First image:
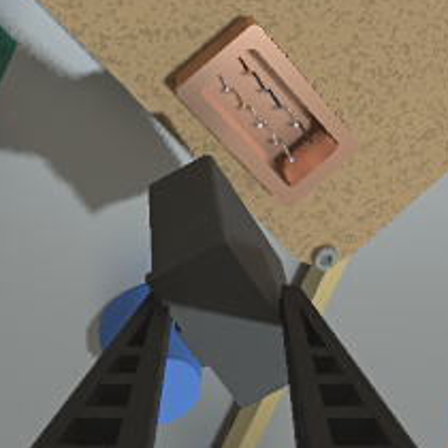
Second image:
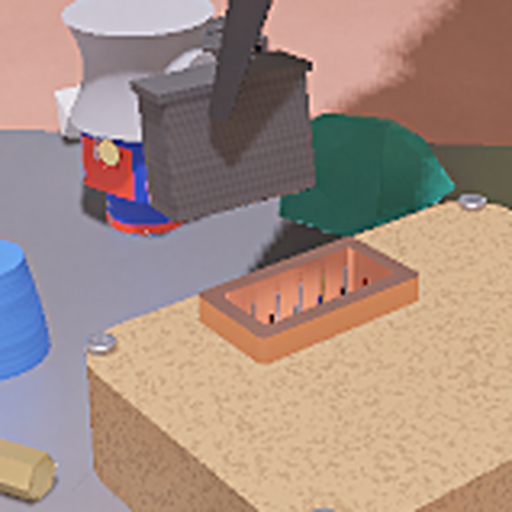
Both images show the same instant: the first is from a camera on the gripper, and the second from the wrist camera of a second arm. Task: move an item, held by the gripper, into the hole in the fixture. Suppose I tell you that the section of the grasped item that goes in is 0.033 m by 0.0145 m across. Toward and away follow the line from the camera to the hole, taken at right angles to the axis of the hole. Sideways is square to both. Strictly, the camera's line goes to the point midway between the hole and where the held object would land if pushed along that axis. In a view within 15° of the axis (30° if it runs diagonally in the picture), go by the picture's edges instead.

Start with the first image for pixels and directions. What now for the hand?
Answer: Tilt the item's rear end 7° right and 2° to the near side, pivoting on its leading end. Roll it 10° counterclockwise, as seen from its rear end. Shift the item 20.0 mm right and 8.9 mm to the near side. Then slide it straight in.
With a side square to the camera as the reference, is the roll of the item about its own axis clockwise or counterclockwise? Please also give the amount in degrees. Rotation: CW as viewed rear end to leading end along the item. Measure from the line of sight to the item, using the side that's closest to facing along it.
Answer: counterclockwise, 21°
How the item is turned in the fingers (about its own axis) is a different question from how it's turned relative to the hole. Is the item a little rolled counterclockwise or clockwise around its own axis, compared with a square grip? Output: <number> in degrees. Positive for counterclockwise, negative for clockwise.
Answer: 29
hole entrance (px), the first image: x=272, y=119
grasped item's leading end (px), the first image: x=217, y=226
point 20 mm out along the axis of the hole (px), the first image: x=300, y=165
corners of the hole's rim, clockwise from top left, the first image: x=198, y=91, x=252, y=45, x=341, y=145, x=291, y=189
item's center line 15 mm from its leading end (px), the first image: x=225, y=278
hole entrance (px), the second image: x=309, y=284
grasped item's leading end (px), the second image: x=233, y=196
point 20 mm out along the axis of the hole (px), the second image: x=309, y=193
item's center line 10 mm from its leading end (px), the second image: x=229, y=150
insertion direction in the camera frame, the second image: [0.01, 0.94, 0.35]
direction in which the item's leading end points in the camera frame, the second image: [0.09, 0.96, 0.25]
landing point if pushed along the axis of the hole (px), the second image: x=235, y=249
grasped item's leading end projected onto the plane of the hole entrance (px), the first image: x=205, y=193
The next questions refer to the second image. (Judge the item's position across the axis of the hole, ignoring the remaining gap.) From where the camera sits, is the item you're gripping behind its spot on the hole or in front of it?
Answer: Behind
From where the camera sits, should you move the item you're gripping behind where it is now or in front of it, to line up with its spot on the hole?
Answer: In front
